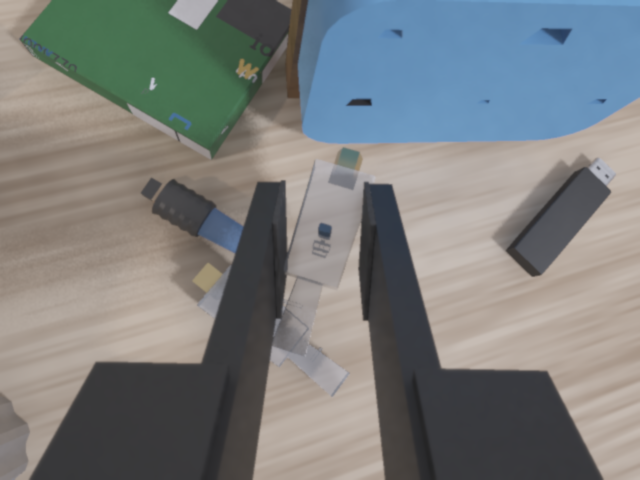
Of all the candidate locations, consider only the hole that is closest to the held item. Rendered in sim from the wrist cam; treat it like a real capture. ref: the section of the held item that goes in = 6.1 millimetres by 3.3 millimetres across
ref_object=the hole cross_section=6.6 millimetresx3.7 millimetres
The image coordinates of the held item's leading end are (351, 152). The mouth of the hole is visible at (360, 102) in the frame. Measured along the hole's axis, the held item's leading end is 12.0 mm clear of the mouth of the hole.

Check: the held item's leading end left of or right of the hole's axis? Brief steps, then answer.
Tip at (351, 152), hole at (360, 102)
Gap along the axis ≈ 12.0 mm
Pushed straight in, it lands at (346, 102)
Its miss has a component of 13.5 px left
Scale that way ≈ 4.32 px/mm
Offset = 13.5 / 4.32 = 3.1 mm
Answer: left
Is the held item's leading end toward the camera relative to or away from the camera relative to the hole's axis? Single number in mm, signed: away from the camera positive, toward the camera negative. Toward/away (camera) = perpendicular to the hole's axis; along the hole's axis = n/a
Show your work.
Tip at (351, 152), hole at (360, 102)
Gap along the axis ≈ 12.0 mm
Pushed straight in, it lands at (346, 102)
Its miss has a component of 1.2 px toward the camera
Scale that way ≈ 1.93 px/mm
Offset = 1.2 / 1.93 = 0.6 mm
Answer: -0.6
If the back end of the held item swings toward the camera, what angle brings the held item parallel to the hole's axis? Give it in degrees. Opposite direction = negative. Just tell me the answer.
-4
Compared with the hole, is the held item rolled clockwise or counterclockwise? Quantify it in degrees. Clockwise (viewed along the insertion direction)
counterclockwise, 8 deg
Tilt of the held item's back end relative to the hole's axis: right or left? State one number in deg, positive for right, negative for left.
-21
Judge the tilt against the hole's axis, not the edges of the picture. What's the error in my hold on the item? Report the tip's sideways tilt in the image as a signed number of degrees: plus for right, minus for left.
21°
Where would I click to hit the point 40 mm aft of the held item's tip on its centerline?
(297, 322)
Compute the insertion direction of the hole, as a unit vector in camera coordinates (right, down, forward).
[-0.07, -0.98, 0.18]
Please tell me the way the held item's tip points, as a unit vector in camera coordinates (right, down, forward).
[0.30, -0.93, 0.21]
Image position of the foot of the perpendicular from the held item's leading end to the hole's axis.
(364, 151)
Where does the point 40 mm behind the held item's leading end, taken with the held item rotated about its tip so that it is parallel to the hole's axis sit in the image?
(366, 330)
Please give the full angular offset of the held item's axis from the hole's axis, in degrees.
21 deg
